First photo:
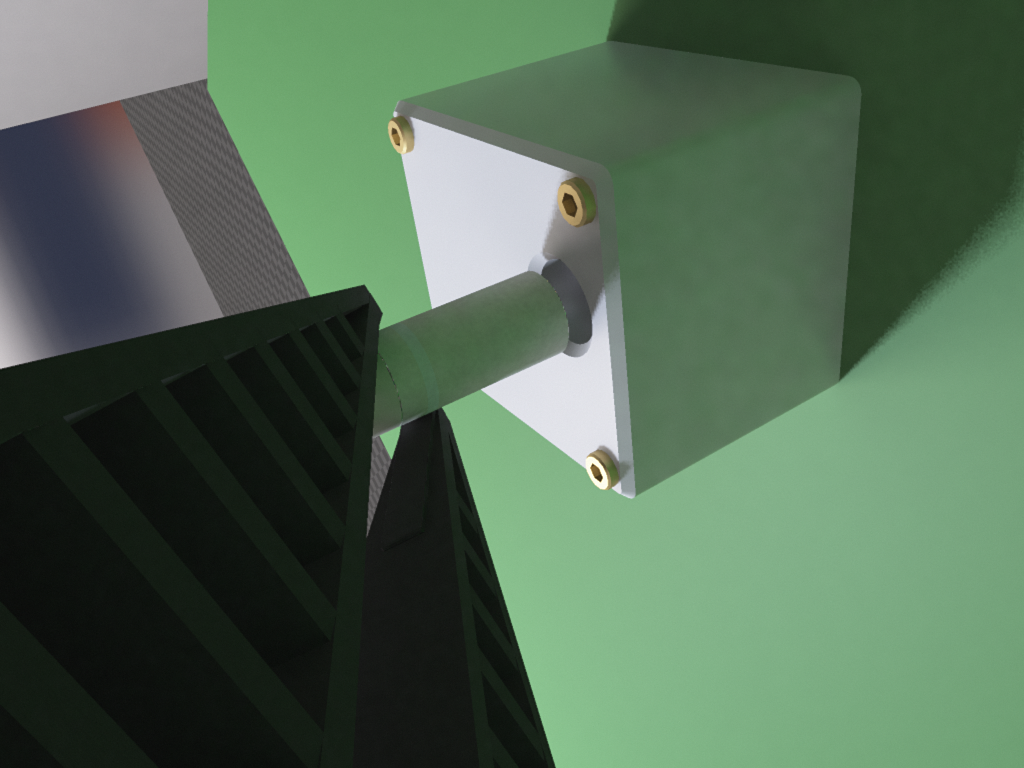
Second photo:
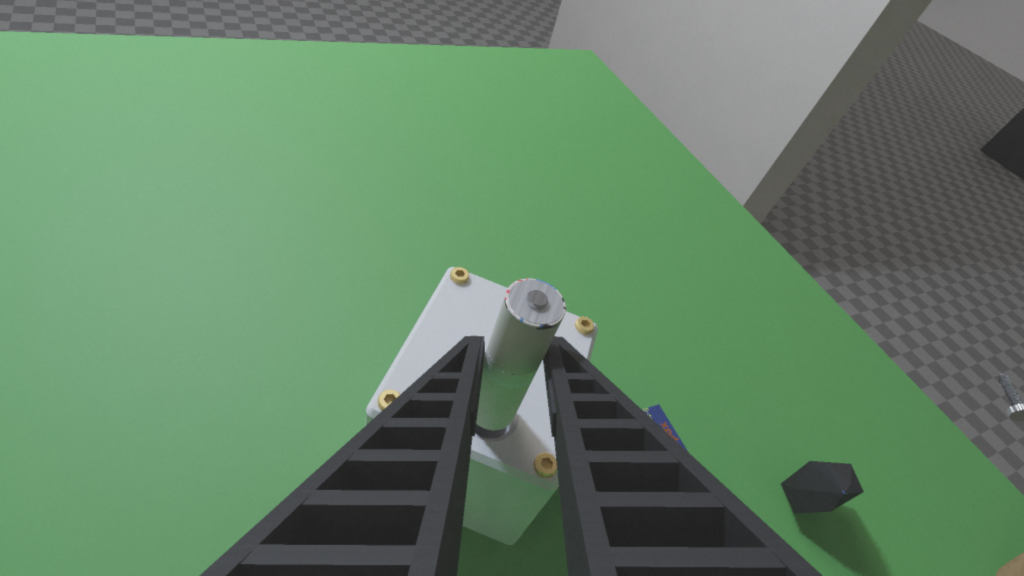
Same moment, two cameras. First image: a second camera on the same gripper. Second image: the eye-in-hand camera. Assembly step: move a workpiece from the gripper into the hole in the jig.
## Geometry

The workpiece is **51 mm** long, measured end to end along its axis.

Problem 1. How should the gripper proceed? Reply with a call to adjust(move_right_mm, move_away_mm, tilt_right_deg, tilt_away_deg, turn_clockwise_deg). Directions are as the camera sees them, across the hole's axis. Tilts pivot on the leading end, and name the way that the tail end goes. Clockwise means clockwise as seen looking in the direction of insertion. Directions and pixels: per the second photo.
adjust(0.1, 0.0, 0, 0, 0)
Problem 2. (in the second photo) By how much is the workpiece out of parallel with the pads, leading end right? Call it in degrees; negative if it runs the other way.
-13
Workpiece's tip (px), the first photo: (544, 312)
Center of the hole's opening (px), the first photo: (558, 305)
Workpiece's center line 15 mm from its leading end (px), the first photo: (464, 345)
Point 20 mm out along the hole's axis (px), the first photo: (452, 350)
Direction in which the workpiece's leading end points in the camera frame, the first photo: [0.83, -0.38, 0.41]
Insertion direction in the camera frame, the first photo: [0.83, -0.38, 0.41]
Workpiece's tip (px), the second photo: (491, 408)
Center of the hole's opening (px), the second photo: (489, 413)
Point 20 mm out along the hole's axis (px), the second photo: (504, 377)
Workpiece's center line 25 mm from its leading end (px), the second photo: (511, 361)
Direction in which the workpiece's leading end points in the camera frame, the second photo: [-0.23, 0.65, 0.72]
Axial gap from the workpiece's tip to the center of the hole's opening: 3 mm
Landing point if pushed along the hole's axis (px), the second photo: (489, 412)
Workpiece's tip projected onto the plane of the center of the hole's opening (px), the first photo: (558, 306)
